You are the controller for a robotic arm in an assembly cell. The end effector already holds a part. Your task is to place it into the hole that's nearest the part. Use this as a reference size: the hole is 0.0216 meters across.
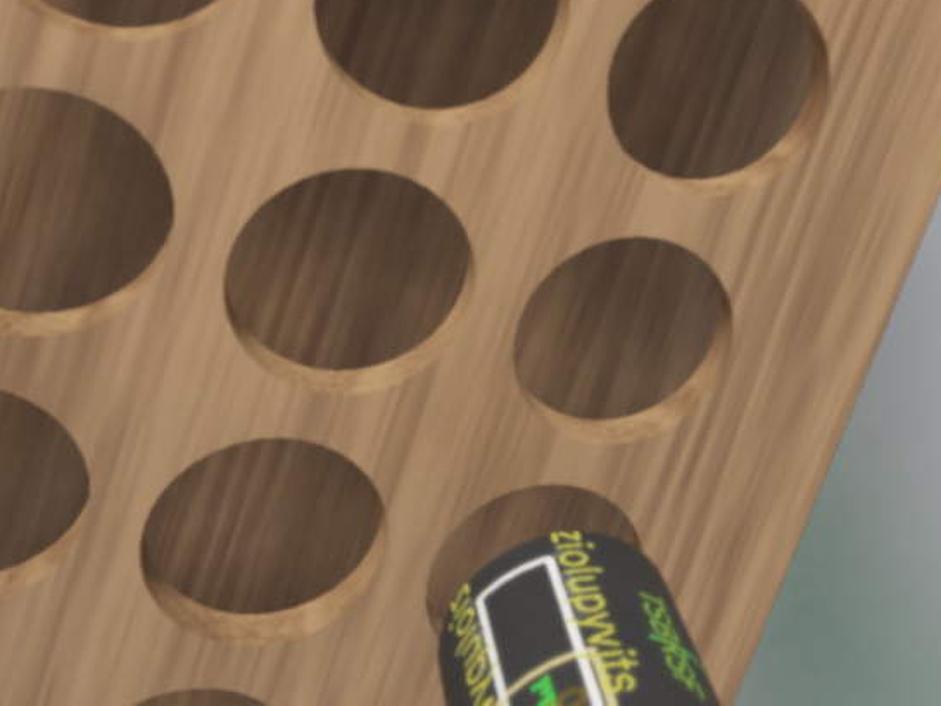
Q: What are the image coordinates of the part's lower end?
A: x=556, y=633

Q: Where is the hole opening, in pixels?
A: x=536, y=581

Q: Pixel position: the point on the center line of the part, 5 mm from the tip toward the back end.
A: x=568, y=670

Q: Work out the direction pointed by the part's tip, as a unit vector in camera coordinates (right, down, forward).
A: [-0.30, -0.28, 0.91]

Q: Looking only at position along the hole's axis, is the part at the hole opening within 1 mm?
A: no

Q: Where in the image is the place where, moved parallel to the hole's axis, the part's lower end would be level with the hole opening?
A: x=529, y=545

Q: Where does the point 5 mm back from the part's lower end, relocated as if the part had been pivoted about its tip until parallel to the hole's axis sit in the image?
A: x=568, y=670

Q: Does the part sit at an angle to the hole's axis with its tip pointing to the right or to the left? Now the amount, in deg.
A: 0 deg

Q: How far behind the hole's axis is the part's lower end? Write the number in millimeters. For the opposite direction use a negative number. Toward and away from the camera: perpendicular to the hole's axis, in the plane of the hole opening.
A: -4.3

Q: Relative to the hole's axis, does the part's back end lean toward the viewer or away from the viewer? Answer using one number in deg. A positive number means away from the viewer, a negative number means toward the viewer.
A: 0

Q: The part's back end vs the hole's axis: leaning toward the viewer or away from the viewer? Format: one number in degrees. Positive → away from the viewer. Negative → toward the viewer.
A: 0
